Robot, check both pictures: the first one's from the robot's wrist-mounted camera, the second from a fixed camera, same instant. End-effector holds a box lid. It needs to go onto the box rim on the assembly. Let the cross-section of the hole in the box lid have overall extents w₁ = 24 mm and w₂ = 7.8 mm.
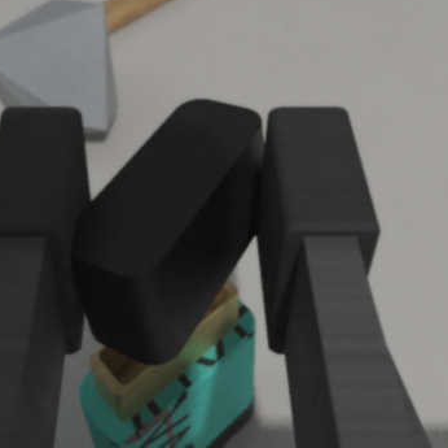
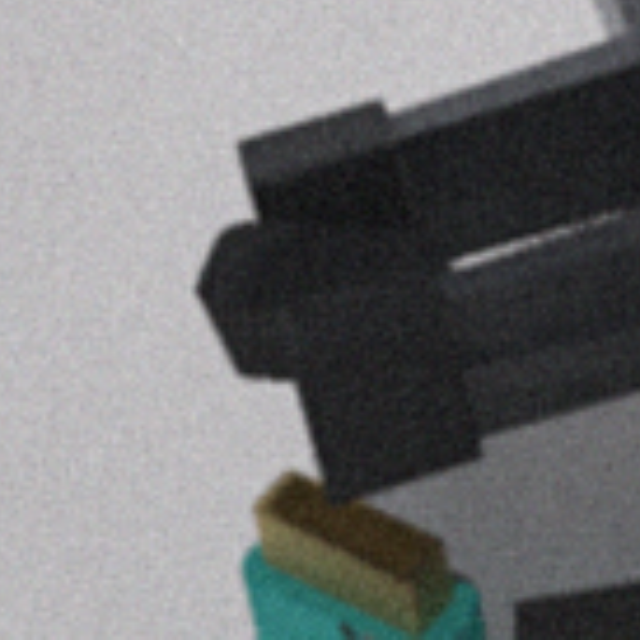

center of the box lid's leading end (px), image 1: x=187, y=262
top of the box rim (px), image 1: x=166, y=324
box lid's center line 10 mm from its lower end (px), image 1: x=174, y=200
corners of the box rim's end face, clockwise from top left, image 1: x=85, y=358, x=208, y=260, x=241, y=291, x=117, y=397
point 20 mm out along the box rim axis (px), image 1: x=156, y=243
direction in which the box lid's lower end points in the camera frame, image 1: [0.15, 0.84, 0.53]
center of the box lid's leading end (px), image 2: x=355, y=344
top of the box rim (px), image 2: x=348, y=525
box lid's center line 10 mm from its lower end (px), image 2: x=330, y=290
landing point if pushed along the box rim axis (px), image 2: x=383, y=487
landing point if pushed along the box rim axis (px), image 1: x=194, y=355

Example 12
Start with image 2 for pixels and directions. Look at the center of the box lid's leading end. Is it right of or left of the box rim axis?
right

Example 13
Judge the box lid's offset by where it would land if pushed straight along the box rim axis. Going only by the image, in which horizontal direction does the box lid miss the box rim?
Rightward

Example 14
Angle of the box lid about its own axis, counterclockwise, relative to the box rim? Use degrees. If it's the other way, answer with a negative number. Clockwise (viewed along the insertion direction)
+19

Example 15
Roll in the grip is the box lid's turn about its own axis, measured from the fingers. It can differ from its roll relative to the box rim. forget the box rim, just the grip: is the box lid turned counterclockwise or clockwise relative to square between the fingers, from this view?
clockwise

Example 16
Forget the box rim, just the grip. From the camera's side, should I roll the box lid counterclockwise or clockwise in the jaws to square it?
counterclockwise

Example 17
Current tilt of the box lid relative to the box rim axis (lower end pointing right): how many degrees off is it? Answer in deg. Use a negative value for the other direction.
+9

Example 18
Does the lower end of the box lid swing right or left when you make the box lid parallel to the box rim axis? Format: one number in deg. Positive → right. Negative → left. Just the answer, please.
-9

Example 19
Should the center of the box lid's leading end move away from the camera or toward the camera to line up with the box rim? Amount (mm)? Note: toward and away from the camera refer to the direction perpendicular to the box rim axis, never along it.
toward, 4 mm

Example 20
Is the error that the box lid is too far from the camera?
Yes

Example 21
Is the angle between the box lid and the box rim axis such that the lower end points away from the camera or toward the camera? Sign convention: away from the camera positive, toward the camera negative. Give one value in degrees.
+6

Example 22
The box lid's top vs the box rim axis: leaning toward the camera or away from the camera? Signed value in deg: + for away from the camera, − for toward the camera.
-6

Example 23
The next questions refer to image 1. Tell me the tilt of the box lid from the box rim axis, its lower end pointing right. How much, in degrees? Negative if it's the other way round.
+5
